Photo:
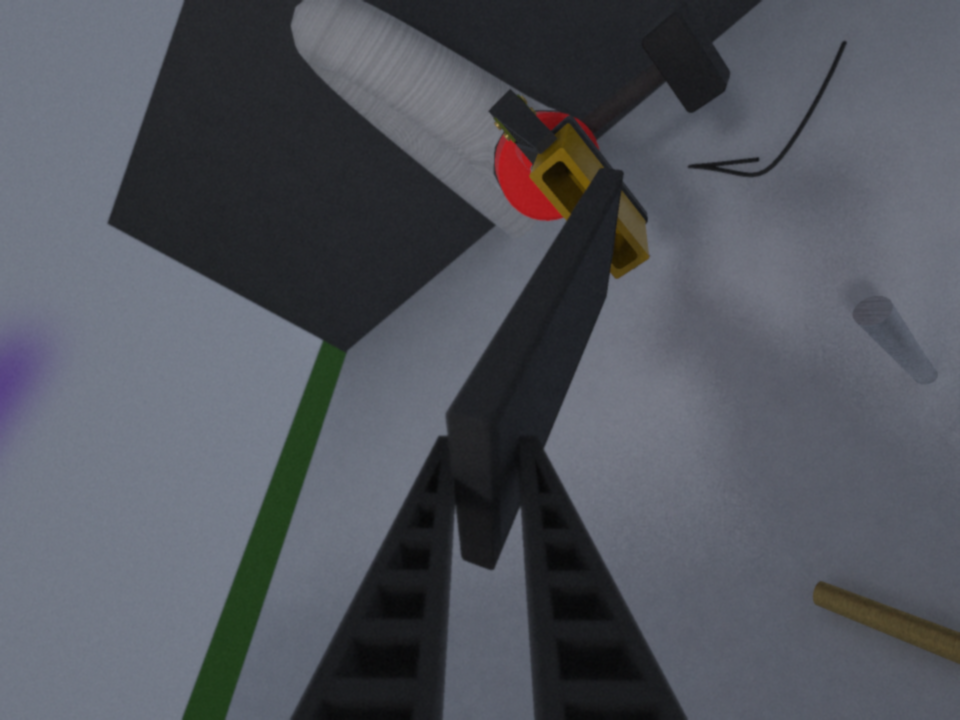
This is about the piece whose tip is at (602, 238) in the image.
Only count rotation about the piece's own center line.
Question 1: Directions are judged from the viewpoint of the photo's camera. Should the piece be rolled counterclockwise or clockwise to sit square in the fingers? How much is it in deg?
2° clockwise
